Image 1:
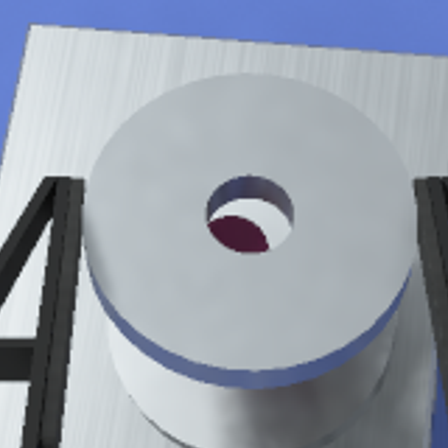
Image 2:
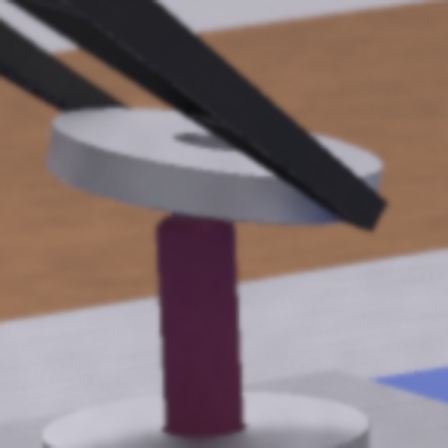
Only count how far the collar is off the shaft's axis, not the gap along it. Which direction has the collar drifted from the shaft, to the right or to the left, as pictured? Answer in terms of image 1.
It has drifted to the right.

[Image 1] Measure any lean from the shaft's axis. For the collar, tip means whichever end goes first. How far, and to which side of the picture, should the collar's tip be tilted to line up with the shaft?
9° to the right

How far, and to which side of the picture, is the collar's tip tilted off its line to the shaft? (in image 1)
9° to the left

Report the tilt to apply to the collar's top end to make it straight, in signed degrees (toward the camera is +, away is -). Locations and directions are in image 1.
+6°
